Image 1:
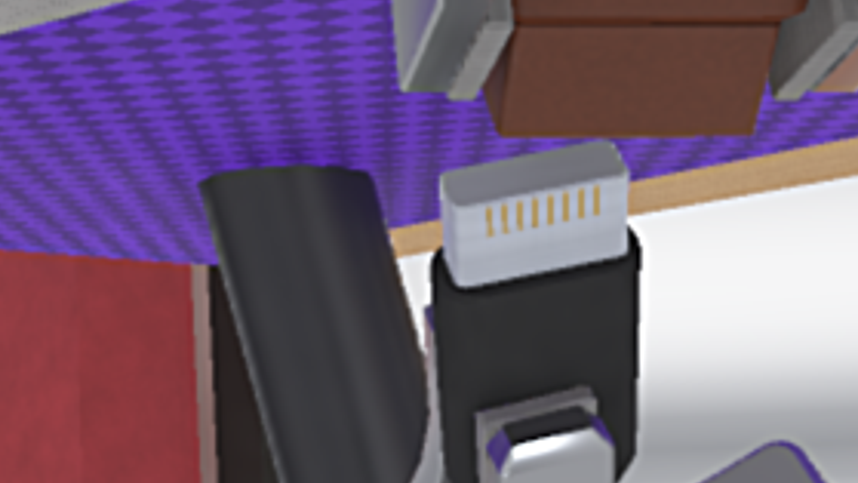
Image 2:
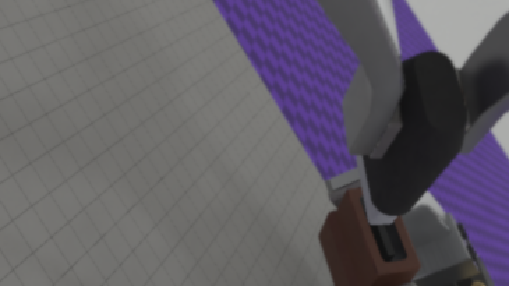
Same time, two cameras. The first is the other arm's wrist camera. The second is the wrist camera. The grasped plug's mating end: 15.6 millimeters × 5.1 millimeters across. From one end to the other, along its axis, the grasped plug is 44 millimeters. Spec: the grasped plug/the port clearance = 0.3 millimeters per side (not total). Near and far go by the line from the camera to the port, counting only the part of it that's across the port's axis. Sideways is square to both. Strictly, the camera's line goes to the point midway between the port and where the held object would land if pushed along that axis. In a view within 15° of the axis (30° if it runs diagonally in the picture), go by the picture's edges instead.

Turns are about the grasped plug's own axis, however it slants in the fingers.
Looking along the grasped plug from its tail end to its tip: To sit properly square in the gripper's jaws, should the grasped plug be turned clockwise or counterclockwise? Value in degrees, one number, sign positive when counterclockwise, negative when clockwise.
-3.4
